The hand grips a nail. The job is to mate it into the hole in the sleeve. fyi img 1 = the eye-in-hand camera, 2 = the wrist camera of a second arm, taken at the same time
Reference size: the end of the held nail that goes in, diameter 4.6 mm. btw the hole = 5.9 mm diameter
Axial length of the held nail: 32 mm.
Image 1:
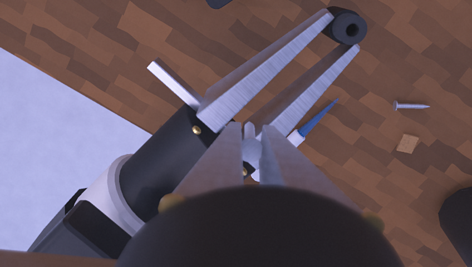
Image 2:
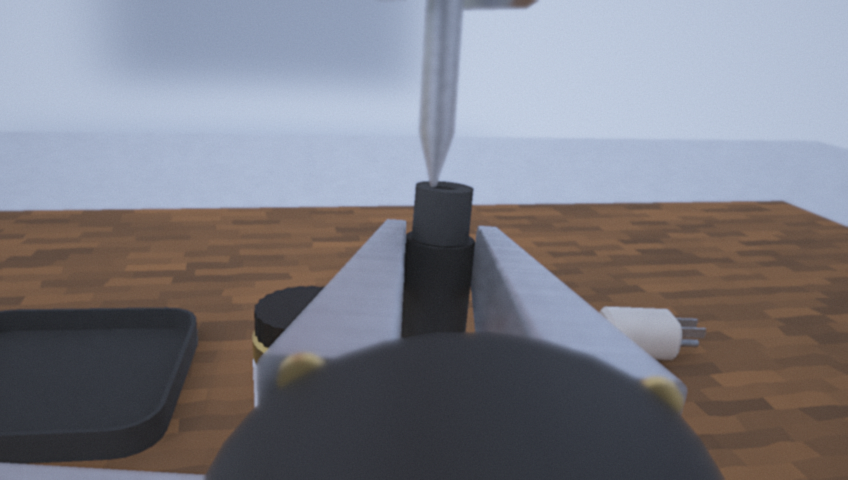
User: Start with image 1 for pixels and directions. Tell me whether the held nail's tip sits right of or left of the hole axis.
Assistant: Left
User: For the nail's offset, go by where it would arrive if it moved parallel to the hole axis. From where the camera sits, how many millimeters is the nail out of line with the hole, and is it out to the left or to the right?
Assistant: 47 mm, to the left
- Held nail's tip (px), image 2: [433, 185]
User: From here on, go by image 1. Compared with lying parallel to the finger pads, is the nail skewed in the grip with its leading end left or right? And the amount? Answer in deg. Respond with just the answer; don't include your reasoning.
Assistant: 0°
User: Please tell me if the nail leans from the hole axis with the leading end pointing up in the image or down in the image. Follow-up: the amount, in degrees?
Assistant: 1° down
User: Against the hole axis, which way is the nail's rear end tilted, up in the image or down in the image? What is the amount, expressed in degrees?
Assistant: 1° up
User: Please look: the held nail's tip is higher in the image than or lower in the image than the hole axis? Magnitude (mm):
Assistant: 40 mm lower
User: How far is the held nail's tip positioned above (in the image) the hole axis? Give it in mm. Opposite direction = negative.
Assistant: -40
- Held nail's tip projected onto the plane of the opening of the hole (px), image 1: [248, 113]
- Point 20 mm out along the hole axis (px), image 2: [452, 95]
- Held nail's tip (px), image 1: [249, 122]
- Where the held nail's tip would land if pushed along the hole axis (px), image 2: [425, 274]
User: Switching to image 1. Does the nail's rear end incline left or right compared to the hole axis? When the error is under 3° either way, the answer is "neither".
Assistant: neither
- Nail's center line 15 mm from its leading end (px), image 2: [440, 64]
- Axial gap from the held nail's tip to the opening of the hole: 12 mm
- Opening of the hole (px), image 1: [352, 30]
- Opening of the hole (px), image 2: [444, 186]
